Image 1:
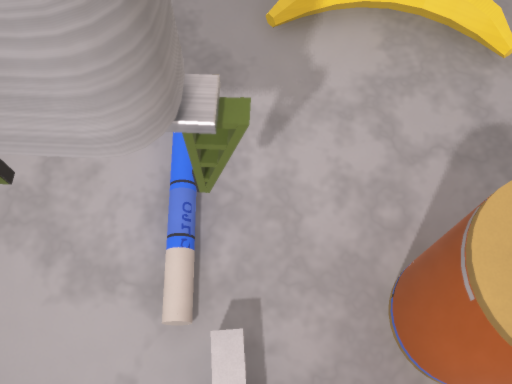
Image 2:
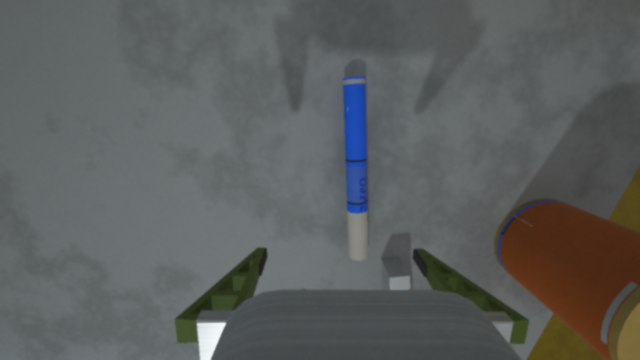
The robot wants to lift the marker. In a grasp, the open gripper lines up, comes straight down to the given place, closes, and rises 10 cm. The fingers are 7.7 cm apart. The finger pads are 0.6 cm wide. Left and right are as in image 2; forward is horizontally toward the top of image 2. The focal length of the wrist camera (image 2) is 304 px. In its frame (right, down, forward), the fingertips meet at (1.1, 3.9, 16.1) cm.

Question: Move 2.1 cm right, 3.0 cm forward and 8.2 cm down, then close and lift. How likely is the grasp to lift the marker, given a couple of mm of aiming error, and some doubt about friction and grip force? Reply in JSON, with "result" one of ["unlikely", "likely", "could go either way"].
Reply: {"result": "could go either way"}

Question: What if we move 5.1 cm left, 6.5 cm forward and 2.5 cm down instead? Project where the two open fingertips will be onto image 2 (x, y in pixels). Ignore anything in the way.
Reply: (176, 124) and (315, 126)

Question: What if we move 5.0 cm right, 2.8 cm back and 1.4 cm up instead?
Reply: (364, 316) and (516, 317)

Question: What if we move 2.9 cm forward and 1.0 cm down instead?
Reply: (268, 194) and (410, 196)

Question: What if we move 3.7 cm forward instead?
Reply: (264, 185) and (418, 186)
